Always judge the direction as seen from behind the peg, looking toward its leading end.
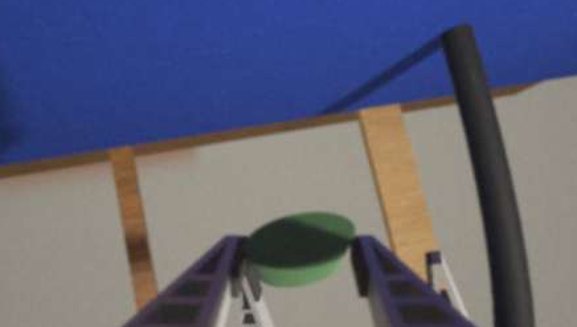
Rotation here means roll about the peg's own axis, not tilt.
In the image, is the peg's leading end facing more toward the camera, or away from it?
away

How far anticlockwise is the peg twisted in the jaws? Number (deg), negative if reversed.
+12
